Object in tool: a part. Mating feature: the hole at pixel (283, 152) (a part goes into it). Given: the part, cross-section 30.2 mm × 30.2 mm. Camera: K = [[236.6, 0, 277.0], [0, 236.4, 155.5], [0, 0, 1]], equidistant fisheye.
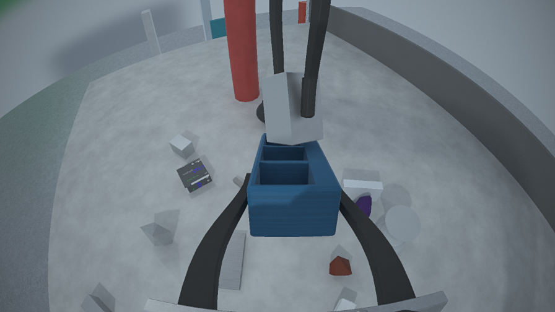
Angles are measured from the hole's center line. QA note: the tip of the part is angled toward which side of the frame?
Right

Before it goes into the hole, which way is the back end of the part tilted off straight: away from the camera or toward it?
The back end is tilted 7.2° away from the camera.

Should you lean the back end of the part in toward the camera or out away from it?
toward

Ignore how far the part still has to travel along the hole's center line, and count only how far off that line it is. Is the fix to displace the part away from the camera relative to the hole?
No

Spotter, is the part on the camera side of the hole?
No

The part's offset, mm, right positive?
7.9 mm
